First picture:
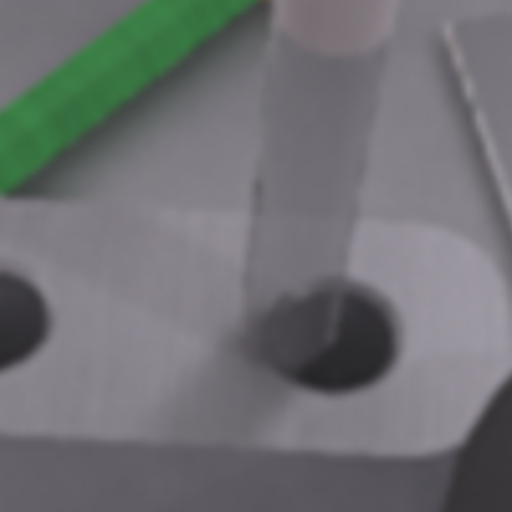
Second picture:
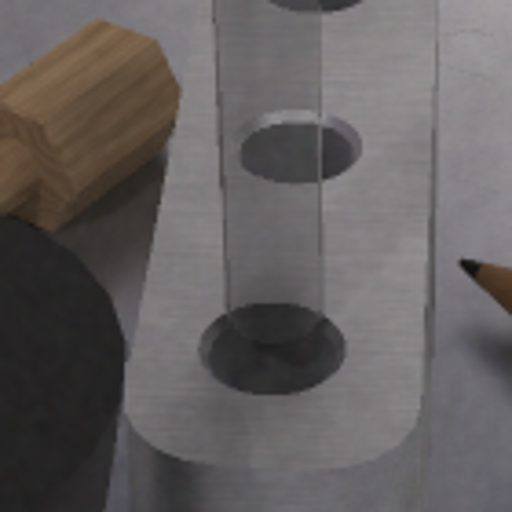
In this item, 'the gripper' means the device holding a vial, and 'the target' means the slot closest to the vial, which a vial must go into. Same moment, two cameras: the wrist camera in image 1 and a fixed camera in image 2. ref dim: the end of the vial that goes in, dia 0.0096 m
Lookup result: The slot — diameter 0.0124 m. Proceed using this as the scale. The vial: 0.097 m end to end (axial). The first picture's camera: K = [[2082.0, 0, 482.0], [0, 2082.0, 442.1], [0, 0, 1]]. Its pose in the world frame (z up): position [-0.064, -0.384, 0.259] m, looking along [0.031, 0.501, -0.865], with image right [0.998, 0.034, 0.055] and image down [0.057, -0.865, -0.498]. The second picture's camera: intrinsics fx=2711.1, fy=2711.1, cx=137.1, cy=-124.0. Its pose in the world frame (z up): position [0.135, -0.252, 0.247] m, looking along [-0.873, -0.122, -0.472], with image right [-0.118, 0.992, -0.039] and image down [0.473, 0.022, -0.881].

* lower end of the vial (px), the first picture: (286, 330)
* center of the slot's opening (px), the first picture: (333, 335)
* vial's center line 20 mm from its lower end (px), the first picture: (303, 213)
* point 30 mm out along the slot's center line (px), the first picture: (331, 151)
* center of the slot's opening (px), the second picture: (272, 348)
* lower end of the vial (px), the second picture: (275, 312)
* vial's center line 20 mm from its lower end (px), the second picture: (270, 156)
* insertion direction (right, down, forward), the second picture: [0.04, 0.88, 0.47]
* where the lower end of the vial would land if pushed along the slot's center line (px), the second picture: (275, 317)
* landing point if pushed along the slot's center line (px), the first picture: (286, 333)
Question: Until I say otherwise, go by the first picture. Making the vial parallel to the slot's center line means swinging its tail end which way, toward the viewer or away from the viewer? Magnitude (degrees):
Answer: 0.6° away
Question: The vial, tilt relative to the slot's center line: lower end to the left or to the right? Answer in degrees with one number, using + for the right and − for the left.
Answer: -6.0
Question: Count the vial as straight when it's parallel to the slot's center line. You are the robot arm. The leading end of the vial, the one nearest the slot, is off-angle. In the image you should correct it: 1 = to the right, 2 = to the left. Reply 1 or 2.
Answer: 1
